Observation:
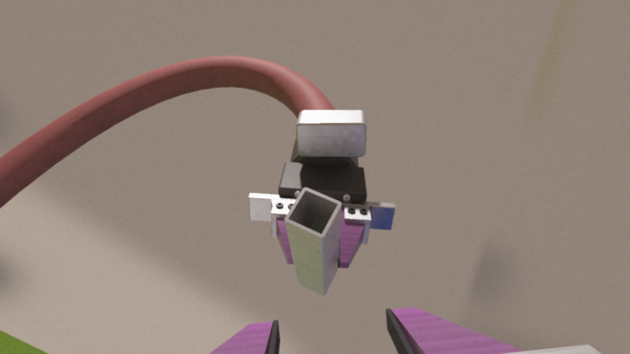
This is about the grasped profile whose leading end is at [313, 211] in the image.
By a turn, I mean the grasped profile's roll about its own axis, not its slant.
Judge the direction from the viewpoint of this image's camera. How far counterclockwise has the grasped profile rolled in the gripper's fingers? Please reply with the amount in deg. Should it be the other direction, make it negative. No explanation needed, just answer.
-23

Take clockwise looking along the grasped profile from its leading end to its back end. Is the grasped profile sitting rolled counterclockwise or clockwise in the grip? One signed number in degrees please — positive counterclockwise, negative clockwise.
-23

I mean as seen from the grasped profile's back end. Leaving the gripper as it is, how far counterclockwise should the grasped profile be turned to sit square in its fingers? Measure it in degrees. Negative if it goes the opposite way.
-23

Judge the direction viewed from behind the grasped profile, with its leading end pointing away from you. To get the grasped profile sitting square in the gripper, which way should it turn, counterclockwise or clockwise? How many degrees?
Clockwise, 23°
